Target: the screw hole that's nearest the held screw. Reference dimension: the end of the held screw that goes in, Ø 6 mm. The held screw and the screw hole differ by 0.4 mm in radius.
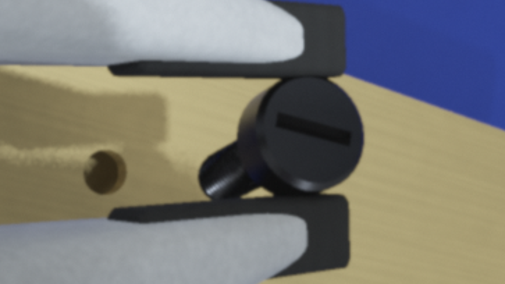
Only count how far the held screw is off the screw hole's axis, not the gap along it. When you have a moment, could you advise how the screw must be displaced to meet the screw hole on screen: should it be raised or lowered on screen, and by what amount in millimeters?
Raised, 2 mm
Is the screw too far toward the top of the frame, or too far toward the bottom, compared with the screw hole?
Too far toward the bottom
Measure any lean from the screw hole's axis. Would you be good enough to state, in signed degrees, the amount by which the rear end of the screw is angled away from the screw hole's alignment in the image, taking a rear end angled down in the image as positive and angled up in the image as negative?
-9°
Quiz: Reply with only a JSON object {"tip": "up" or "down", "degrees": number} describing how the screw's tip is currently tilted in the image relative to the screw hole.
{"tip": "down", "degrees": 9}
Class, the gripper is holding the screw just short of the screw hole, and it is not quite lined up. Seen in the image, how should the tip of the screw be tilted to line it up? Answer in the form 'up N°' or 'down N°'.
up 9°
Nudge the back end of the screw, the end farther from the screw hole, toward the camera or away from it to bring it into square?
Away from it
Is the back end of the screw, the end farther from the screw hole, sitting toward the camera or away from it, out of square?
Toward the camera
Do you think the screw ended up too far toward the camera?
Yes
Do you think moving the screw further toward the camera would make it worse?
Yes
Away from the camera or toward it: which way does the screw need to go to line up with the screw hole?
away
